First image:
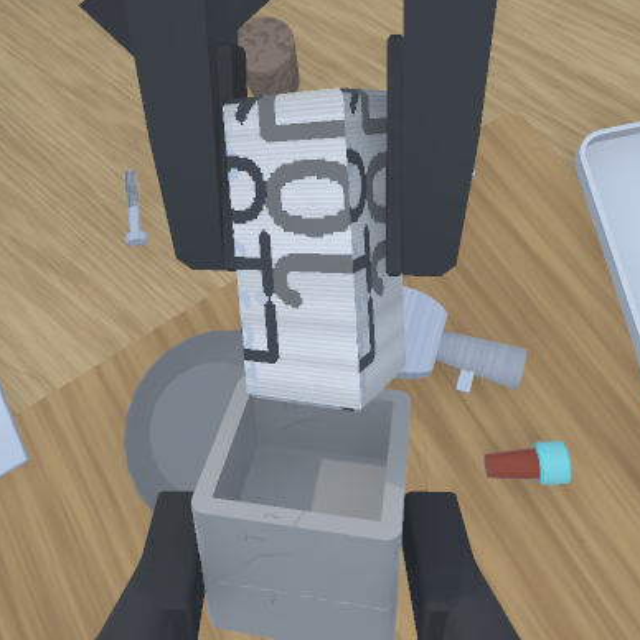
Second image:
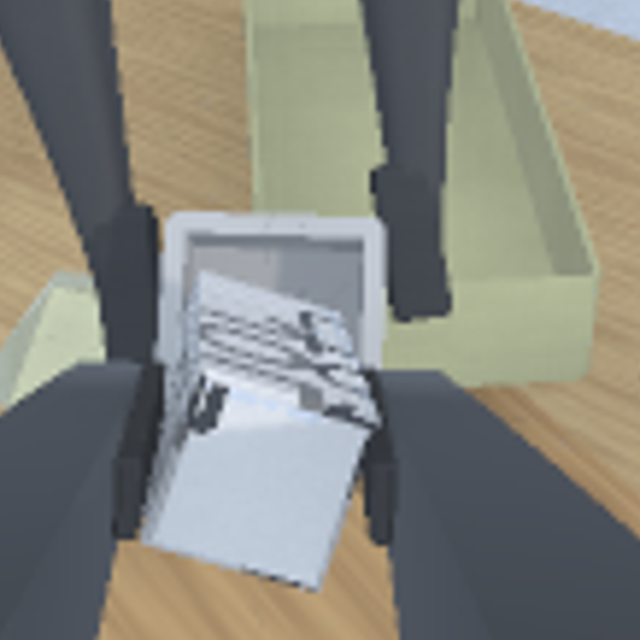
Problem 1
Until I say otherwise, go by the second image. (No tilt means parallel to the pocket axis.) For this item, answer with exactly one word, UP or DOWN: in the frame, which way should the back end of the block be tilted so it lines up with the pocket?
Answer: UP
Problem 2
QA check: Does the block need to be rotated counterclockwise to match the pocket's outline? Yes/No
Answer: Yes
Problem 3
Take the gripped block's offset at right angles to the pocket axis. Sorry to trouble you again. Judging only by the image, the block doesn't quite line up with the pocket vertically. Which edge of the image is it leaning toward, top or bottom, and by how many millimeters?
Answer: Bottom, 4.1 mm
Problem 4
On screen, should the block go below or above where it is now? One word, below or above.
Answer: above
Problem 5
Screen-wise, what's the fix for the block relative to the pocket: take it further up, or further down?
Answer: Take it further up on the screen.
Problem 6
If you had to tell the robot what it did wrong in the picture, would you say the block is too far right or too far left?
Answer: I'd say it's too far left.
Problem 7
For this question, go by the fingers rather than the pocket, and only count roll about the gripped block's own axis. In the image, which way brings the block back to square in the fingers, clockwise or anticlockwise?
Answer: anticlockwise
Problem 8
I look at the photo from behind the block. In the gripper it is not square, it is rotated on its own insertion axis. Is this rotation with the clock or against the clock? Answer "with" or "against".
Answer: with
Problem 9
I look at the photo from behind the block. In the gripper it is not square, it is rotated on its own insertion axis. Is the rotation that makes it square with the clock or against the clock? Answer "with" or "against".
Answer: against
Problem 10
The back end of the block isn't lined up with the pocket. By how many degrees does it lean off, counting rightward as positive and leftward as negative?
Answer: +5°
